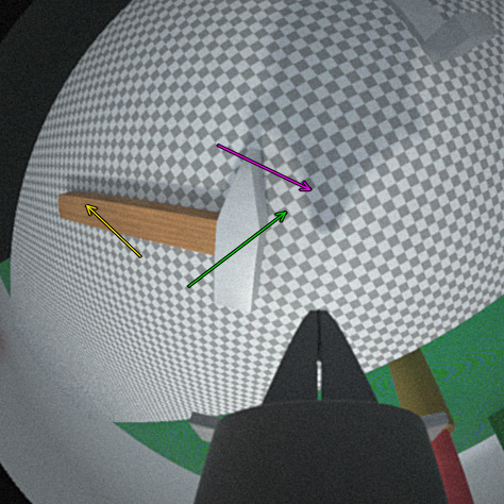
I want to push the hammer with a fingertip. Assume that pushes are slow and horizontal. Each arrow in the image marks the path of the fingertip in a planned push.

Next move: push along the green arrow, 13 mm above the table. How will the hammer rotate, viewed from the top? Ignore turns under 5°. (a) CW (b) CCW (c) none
b
